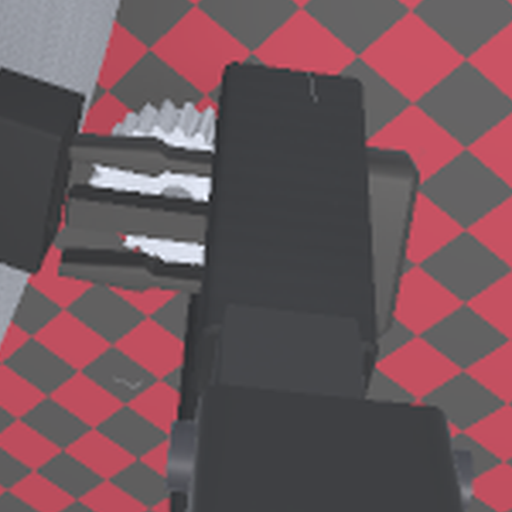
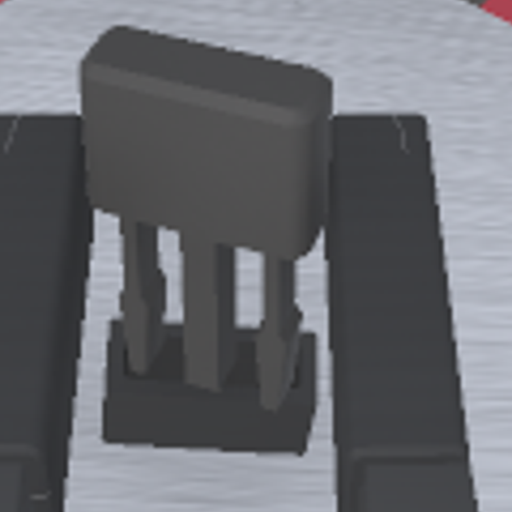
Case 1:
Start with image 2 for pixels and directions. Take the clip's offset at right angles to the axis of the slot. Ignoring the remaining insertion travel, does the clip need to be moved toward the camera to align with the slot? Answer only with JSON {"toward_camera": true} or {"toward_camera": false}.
{"toward_camera": false}
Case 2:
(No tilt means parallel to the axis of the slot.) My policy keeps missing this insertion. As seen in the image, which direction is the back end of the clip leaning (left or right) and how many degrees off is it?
Left, 7 degrees
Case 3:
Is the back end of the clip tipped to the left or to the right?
left
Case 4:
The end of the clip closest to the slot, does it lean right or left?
It leans right.
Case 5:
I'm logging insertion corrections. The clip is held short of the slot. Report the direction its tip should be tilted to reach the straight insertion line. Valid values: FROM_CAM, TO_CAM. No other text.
FROM_CAM
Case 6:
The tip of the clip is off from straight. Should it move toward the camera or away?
away
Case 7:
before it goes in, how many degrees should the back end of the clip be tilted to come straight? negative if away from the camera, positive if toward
+9°
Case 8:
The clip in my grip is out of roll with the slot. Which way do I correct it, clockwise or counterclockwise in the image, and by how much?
Counterclockwise, by 20°.
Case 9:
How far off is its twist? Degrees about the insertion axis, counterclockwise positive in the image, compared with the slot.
-20
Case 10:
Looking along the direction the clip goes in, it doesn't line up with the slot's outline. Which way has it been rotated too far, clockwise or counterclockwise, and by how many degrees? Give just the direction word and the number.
clockwise 20
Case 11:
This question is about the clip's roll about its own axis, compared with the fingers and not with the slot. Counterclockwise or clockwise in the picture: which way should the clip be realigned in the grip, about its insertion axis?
counterclockwise
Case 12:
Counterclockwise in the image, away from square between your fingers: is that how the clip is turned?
No
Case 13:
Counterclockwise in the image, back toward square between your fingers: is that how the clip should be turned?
Yes
